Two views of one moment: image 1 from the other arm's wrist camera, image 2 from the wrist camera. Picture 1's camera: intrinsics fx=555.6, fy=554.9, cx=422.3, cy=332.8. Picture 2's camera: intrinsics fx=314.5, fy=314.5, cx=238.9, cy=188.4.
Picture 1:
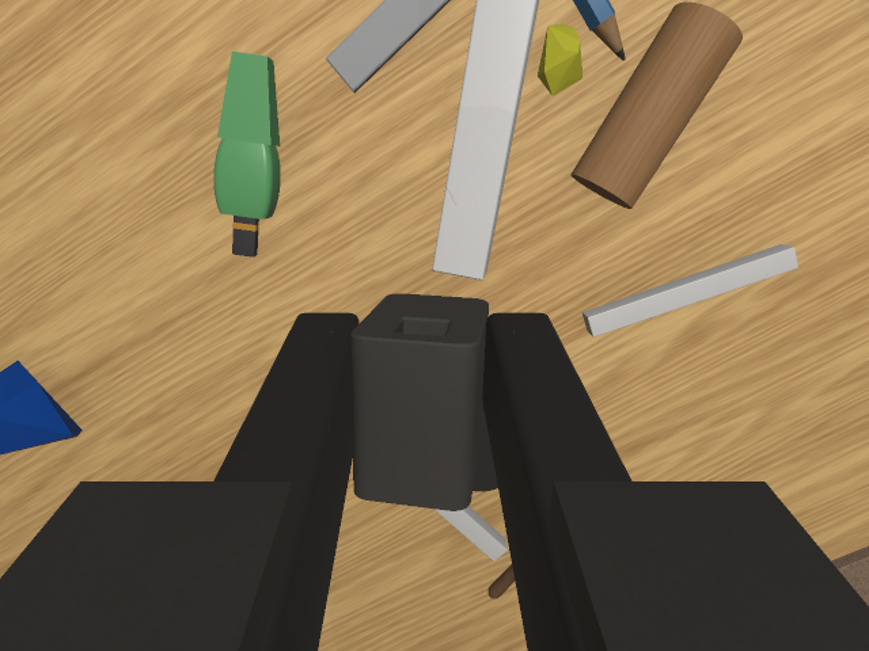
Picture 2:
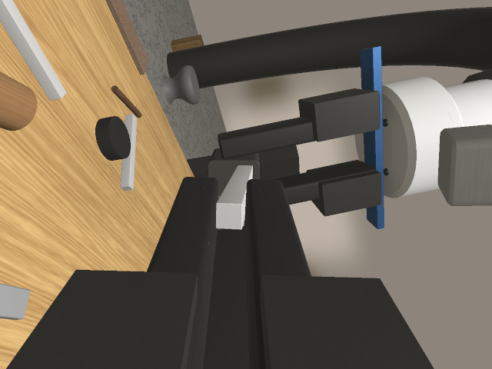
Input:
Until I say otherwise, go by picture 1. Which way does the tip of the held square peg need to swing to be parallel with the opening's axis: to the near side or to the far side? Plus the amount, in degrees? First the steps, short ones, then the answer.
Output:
If it were straight, the held square peg would be seen about 78° from end-on
It's seen about 80° from end-on
Its tail end leans 80 - 78 = 2° to the far side, so its tip points to the near side
Final answer: Far side, 2 degrees
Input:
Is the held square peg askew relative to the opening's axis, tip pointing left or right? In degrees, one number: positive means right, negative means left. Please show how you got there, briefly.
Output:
Tip at (460, 272)
30 mm back along its center line: (490, 100)
If it were straight, that would be at (467, 98)
The difference has a component of 23.6 px right
At about 5.88 px/mm, that's 23.6 / 5.88 = 4.0 mm
Its tail end leans asin(4.0 / 30) = 8° that way, so its tip points left
Final answer: -8
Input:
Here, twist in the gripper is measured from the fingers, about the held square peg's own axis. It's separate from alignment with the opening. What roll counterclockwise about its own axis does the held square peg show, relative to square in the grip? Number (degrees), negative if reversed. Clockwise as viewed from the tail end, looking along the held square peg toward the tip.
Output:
+1
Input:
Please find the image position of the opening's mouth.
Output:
(422, 325)
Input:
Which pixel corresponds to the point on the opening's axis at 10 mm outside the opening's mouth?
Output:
(423, 275)
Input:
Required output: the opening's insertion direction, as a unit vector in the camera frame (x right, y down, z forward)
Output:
[-0.02, 0.95, 0.32]
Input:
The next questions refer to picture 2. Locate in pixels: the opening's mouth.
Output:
(245, 177)
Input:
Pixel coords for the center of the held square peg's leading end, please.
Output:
(245, 172)
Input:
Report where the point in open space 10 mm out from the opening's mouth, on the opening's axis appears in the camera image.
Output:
(244, 182)
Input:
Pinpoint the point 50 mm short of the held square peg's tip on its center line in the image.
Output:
(238, 191)
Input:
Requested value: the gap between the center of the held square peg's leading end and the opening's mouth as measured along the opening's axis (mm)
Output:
11.1 mm
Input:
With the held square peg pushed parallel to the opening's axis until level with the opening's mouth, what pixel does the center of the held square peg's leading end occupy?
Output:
(245, 167)
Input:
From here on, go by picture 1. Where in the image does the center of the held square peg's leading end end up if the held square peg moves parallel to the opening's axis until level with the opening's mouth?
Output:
(457, 328)
